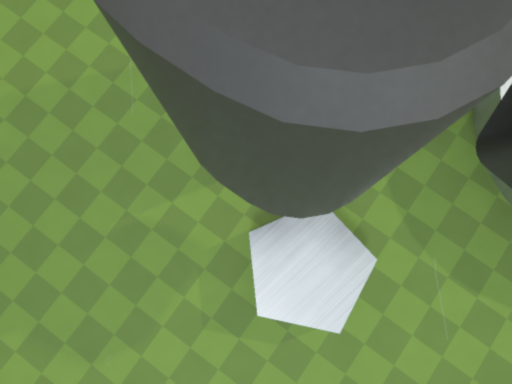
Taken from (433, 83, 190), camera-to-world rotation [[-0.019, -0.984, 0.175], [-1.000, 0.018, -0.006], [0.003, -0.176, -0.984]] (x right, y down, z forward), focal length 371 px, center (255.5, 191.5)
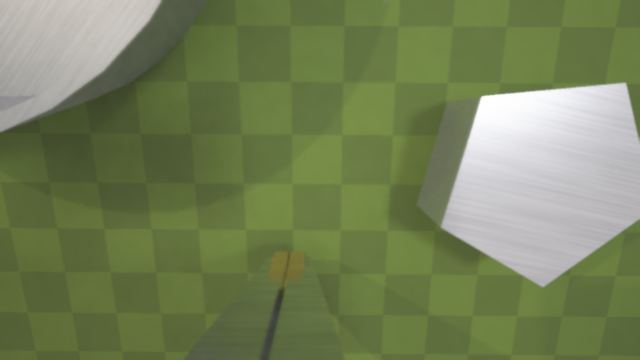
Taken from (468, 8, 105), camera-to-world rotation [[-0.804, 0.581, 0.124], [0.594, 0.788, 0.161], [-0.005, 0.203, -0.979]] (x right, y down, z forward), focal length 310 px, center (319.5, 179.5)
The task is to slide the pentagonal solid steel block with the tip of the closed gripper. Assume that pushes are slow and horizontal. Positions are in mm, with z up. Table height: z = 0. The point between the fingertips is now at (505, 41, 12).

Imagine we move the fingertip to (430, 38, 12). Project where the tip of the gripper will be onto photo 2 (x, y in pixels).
(483, 123)

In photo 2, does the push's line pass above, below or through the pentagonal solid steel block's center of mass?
Above it

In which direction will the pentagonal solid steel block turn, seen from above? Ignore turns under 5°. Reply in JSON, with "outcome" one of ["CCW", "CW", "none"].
{"outcome": "CW"}
